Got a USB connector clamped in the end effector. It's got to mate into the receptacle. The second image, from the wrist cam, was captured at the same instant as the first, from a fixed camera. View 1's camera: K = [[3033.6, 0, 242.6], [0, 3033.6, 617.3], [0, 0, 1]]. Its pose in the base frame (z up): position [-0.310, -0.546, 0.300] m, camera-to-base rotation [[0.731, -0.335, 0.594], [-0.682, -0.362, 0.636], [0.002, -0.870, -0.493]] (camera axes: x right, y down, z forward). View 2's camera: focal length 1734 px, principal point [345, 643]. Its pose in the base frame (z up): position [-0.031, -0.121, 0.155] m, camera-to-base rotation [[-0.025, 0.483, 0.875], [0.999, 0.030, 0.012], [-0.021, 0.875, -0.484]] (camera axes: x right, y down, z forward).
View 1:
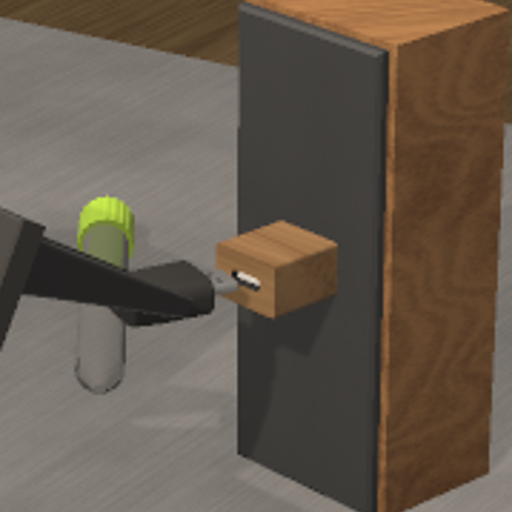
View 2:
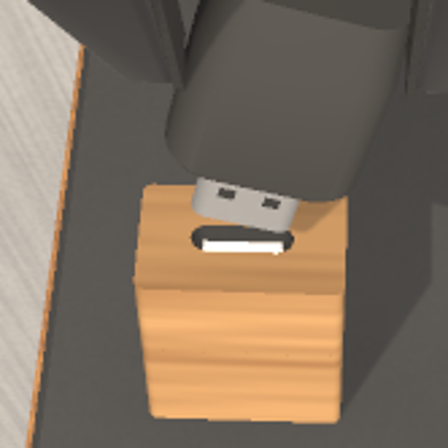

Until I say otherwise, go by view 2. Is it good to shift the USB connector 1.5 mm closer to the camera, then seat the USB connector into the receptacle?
Not yet. That move goes the wrong way. Tilt the USB connector's rear end 15° left, pivoting on its tip. Move the USB connector 1.5 mm farther from the camera. Then slide it straight in.
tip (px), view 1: [229, 279]
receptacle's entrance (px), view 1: [245, 280]
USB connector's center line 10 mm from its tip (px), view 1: [185, 289]
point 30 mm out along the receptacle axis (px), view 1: [134, 321]
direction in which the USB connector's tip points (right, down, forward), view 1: [0.88, -0.23, 0.41]
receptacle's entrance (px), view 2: [242, 238]
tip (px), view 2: [240, 214]
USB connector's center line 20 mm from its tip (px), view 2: [303, 28]
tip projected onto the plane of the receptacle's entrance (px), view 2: [241, 252]
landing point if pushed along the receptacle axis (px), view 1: [245, 274]
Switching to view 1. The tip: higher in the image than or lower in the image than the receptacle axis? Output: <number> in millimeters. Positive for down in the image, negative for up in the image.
-1.3
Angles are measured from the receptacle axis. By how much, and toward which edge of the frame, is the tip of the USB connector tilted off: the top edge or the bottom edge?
7° toward the bottom edge
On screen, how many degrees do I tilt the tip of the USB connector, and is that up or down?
7°, up
